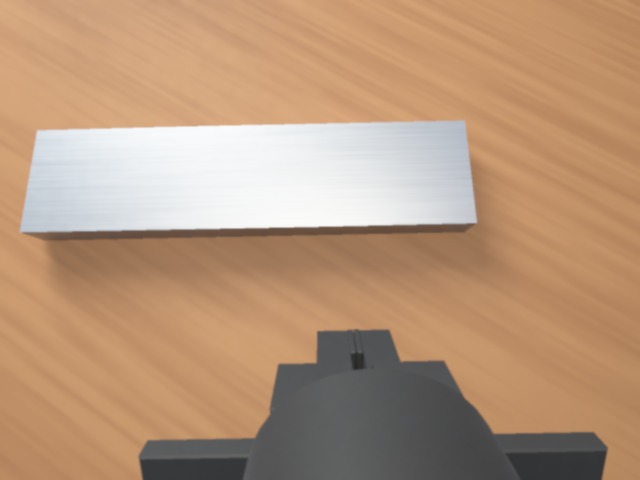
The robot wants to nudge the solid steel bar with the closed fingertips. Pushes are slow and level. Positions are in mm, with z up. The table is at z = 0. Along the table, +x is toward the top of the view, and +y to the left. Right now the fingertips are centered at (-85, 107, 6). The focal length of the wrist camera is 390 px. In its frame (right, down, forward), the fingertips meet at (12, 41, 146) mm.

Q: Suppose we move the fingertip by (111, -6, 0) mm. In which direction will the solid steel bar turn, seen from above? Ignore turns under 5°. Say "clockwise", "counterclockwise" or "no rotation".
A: counterclockwise

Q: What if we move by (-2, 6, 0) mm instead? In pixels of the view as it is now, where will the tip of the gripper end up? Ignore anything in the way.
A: (335, 355)

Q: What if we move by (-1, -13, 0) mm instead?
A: (388, 350)

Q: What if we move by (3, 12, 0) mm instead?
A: (321, 341)

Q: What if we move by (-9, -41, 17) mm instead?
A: (484, 378)

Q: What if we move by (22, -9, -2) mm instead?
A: (374, 291)

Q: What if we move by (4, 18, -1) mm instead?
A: (305, 337)
